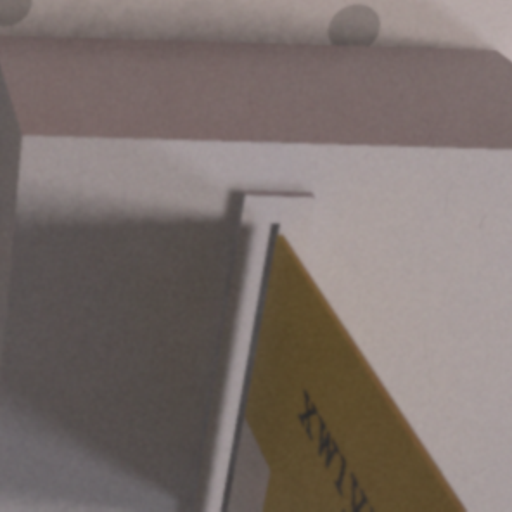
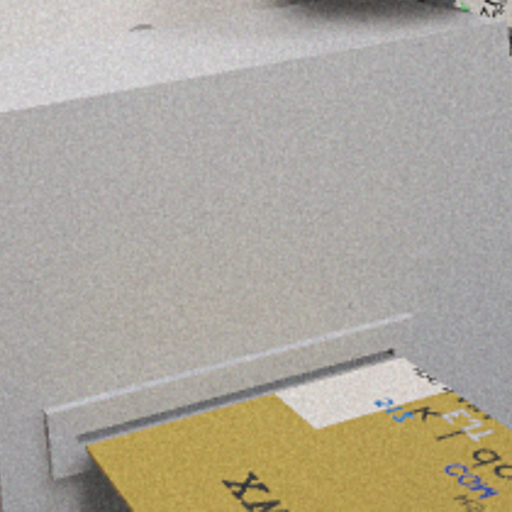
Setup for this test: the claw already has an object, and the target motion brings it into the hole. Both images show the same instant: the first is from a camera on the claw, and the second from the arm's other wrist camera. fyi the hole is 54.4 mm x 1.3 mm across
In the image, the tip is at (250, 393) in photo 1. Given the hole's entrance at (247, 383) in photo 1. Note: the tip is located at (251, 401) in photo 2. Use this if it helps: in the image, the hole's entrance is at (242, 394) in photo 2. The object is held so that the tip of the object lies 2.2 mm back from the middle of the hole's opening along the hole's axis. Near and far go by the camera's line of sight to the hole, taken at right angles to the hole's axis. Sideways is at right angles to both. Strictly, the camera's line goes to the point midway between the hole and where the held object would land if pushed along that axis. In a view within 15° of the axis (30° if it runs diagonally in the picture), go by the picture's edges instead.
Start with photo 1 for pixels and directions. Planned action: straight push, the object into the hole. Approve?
Yes. It's lined up and straight, so guide it straight in.

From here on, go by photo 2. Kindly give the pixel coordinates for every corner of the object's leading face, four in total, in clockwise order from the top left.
(94, 442), (394, 359), (395, 364), (94, 448)

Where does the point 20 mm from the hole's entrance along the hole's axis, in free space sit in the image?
(316, 461)

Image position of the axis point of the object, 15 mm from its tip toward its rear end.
(306, 451)

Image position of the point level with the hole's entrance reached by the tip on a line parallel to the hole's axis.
(243, 395)

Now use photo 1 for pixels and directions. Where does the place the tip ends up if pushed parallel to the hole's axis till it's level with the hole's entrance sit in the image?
(246, 384)
